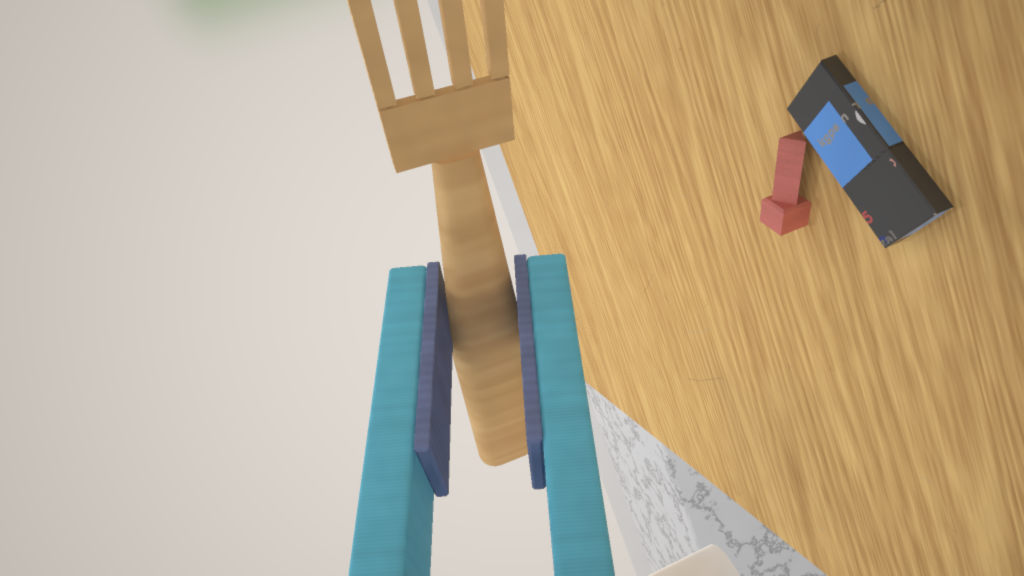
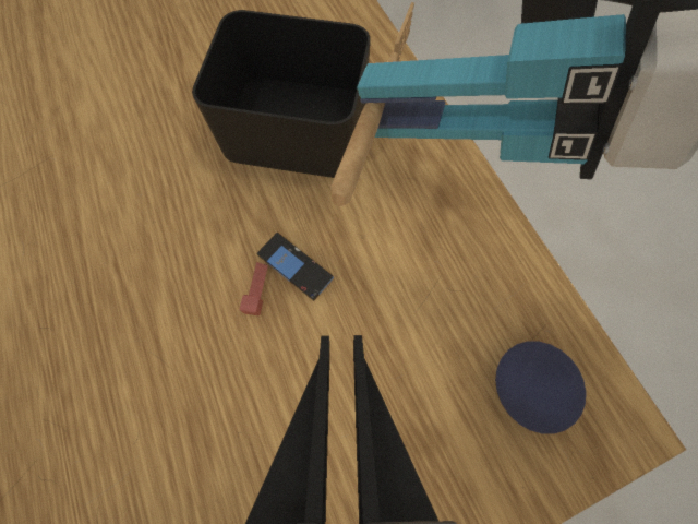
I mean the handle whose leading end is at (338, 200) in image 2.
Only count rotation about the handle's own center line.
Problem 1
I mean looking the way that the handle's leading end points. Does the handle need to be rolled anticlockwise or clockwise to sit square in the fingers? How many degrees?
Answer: 18° clockwise
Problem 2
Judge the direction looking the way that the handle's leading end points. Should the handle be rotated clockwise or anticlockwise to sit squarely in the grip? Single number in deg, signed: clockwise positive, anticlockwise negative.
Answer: 18
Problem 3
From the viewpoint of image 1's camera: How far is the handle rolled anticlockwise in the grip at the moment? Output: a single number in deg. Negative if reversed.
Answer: 18
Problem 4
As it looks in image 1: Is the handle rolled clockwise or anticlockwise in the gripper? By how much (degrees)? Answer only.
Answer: 18° anticlockwise
